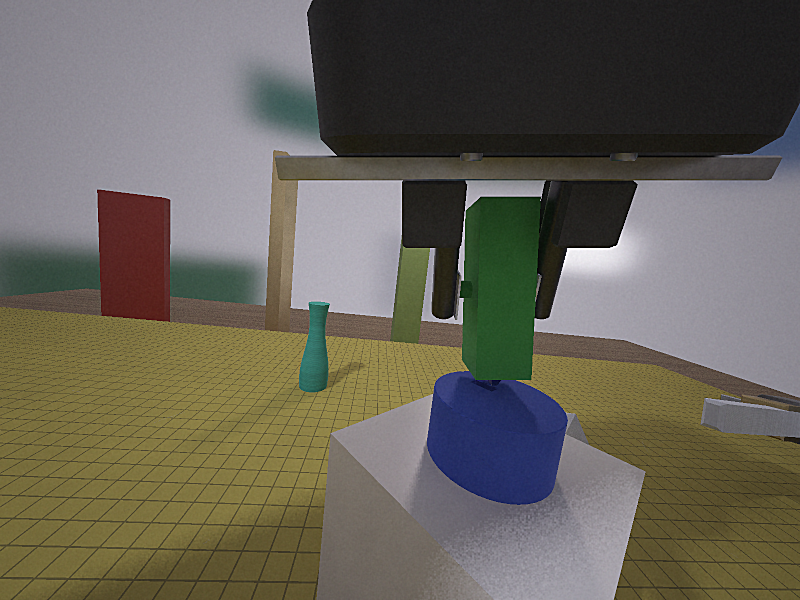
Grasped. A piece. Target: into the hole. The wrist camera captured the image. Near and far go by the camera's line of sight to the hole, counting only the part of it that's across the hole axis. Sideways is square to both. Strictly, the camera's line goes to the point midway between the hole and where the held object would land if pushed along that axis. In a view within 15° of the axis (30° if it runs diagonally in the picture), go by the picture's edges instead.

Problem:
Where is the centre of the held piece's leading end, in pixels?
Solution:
(492, 383)
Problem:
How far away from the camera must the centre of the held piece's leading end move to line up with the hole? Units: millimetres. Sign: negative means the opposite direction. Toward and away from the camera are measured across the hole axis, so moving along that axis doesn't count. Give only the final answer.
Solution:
-2.9
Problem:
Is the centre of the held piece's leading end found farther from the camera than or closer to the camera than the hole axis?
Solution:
Farther
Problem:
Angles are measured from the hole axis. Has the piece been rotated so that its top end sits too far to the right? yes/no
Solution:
no
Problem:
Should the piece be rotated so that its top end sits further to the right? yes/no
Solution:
yes
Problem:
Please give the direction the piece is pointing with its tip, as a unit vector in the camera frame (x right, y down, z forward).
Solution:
[0.00, 0.99, 0.10]
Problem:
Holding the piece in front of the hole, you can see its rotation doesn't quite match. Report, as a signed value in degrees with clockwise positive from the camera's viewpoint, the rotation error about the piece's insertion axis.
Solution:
+44 degrees
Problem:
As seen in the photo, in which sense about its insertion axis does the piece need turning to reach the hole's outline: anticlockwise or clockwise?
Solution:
anticlockwise
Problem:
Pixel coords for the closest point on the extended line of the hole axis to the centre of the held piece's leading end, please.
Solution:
(484, 384)
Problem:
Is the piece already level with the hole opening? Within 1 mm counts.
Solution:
Yes
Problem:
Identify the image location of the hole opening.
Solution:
(483, 385)
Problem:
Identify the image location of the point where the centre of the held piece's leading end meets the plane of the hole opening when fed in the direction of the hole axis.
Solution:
(492, 384)
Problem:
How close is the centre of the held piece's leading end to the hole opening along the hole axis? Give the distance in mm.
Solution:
0.3 mm
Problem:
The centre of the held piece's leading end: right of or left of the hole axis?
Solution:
Right
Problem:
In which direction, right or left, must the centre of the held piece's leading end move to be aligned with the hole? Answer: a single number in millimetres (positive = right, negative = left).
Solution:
-3.0
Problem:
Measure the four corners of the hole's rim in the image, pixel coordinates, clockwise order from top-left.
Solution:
(470, 382), (477, 379), (497, 388), (491, 391)
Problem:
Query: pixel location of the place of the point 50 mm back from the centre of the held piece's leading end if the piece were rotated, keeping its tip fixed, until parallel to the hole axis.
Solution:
(514, 253)
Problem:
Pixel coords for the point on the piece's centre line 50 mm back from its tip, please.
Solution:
(497, 253)
